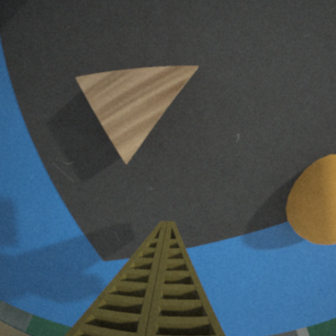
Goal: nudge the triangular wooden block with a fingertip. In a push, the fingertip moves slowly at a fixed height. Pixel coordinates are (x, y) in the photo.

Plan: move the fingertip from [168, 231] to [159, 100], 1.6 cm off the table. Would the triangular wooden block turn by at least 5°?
Yes.
